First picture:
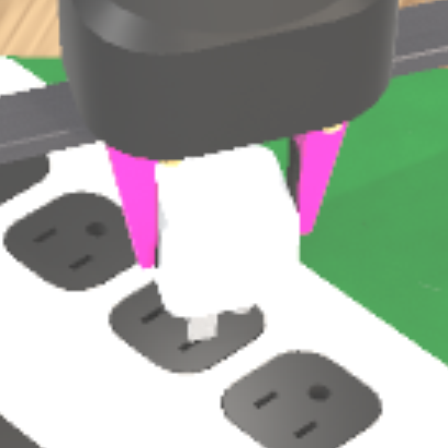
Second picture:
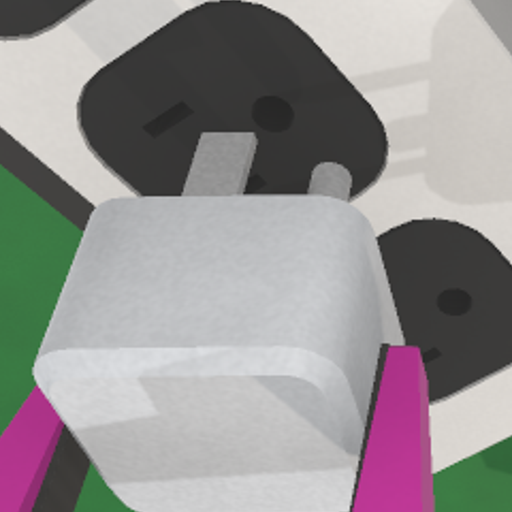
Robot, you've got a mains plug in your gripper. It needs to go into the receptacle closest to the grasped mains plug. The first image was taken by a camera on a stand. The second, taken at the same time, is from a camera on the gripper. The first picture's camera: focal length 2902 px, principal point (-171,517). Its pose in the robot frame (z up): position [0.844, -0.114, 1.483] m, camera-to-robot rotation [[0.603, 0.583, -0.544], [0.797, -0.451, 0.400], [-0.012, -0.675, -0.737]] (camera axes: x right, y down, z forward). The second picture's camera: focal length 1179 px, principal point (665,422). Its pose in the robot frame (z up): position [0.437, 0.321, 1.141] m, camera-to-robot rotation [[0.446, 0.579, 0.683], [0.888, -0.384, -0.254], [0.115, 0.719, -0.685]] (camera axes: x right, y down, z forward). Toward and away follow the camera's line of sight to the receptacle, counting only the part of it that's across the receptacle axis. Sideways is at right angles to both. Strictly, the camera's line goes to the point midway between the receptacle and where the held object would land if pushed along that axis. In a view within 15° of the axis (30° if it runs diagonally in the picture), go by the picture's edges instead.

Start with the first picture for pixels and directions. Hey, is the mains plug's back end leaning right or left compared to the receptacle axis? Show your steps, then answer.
Leading end at (216,312)
30 mm back along its center line: (219,231)
If it were straight, that would be at (227,217)
The difference has a component of 6.1 px left
At about 4.43 px/mm, that's 6.1 / 4.43 = 1.4 mm
Its back end leans asin(1.4 / 30) = 3° that way, so its leading end points right
=> Left

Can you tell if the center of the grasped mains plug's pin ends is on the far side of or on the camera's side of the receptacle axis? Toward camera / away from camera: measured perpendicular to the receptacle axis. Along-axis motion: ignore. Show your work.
The first picture: leading end at (216,312), receptacle at (187,319)
The second picture: leading end at (286,174), receptacle at (237,136)
Let g be the gap along the axis, d the offset away from the first picture's camera, and s the offset to the right in the first picture
s ≈ 6.5 mm
In the first picture it looks 2.3 mm out along the axis: 0.73 g + 0.69 d = 2.3
In the second picture it looks 2.7 mm out along the axis: 0.56 g - 0.82 d - 0.08 s = 2.7
Solving: g = 4.2 mm, d = -1.1 mm
=> Camera's side

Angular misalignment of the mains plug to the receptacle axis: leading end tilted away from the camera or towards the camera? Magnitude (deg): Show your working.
If it were straight, the mains plug would be seen about 47° from end-on
It's seen about 38° from end-on
Its back end leans 47 - 38 = 9° towards the camera, so its leading end points away from the camera
=> Away, 9°

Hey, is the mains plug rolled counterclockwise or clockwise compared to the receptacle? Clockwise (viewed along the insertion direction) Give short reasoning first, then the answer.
Across its leading end, its midline runs from (182,319) to (249,305)
Matched to the receptacle, that would run from (190,331) to (241,293)
So it's rolled about 29° clockwise
=> Clockwise

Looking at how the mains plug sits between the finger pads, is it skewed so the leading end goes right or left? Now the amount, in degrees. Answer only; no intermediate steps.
Left, 1°
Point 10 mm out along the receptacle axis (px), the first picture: (190,288)
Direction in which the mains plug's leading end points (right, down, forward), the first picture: [0.08, 0.56, 0.82]
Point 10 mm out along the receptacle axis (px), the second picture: (225,182)
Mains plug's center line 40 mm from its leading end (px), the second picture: (221,431)
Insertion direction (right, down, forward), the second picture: [-0.12, -0.72, 0.69]
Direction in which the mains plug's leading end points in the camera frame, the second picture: [-0.02, -0.81, 0.59]
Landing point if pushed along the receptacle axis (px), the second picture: (289,155)
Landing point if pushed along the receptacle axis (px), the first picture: (214,325)

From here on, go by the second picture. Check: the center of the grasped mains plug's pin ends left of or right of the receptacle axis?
Right

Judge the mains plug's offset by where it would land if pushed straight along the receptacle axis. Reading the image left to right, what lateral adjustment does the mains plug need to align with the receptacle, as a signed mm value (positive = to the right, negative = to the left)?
-6.6 mm

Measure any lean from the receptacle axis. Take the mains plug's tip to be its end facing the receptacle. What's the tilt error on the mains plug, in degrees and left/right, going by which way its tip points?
2° right

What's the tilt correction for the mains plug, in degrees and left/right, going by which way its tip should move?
2° left
